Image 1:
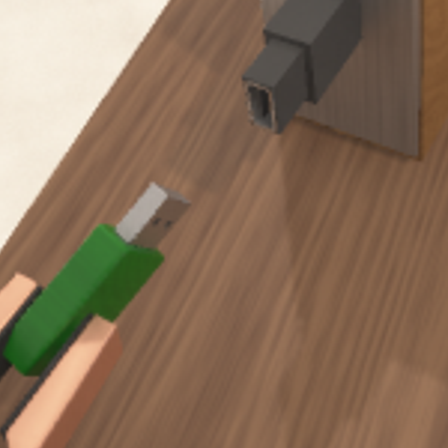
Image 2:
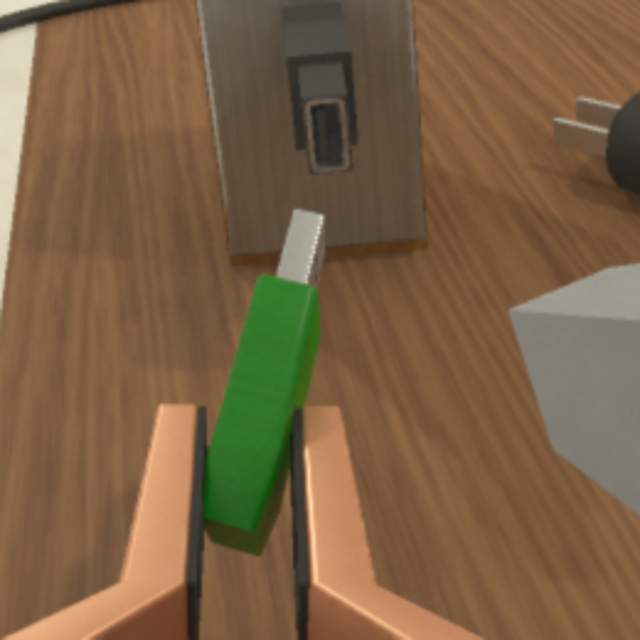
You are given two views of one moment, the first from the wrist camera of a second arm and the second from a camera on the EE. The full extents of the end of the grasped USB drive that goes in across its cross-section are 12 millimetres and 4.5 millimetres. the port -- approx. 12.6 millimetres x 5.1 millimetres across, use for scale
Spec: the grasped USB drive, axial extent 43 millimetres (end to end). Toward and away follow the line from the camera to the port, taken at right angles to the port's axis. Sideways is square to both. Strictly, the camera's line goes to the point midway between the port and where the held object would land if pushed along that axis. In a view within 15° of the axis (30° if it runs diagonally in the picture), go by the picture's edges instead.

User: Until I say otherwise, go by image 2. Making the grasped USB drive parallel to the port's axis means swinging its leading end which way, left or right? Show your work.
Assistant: Leading end at [310, 229]
30 mm back along its center line: [258, 433]
If it were straight, that would be at [322, 369]
The difference has a component of 75.4 px left
At about 7.84 px/mm, that's 75.4 / 7.84 = 9.6 mm
Its tail end leans asin(9.6 / 30) = 19° that way, so its leading end points right
=> left

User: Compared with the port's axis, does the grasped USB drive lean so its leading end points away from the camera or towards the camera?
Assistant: towards
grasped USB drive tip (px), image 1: [173, 193]
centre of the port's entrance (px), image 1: [260, 107]
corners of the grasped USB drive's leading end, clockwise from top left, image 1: [152, 182], [177, 190], [192, 204], [168, 196]
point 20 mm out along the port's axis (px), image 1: [211, 173]
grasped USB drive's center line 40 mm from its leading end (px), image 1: [42, 351]
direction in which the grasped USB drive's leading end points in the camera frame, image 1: [0.63, -0.77, 0.07]
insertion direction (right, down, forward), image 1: [0.45, -0.65, 0.62]
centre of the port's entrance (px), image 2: [327, 135]
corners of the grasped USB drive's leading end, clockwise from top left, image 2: [294, 207], [324, 213], [325, 249], [297, 243]
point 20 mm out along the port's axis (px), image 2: [336, 198]
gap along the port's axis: 27.3 mm
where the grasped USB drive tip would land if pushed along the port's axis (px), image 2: [302, 139]
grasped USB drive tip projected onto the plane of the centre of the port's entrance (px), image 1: [243, 101]

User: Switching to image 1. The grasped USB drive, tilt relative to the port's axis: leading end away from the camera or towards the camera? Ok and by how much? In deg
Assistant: towards, 35 degrees

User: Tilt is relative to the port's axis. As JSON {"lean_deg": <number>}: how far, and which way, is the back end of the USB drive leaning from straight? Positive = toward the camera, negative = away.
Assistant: {"lean_deg": -35}

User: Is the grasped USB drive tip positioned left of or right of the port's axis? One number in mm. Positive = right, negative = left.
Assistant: -3.7

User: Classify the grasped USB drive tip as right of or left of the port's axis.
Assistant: left
